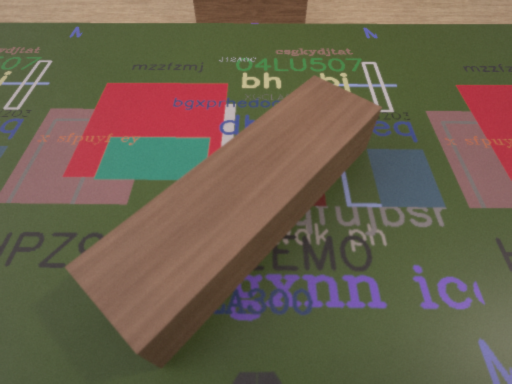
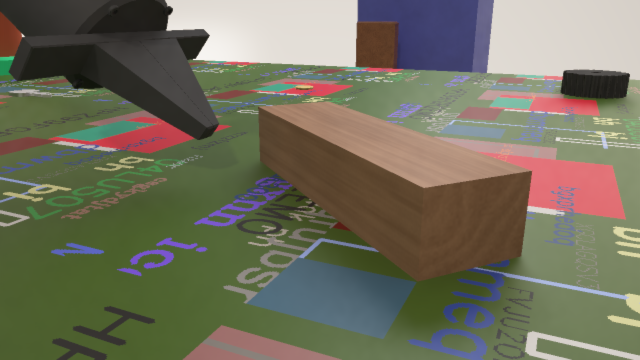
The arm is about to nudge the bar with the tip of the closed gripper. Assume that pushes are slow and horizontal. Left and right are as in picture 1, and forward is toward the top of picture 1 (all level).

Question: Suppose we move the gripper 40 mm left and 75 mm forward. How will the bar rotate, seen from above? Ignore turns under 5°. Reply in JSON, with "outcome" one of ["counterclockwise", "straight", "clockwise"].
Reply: {"outcome": "clockwise"}

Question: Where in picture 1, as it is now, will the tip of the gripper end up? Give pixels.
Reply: (160, 173)

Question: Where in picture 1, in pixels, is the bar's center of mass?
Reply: (252, 193)

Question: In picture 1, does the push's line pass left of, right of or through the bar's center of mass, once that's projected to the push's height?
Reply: Left of it
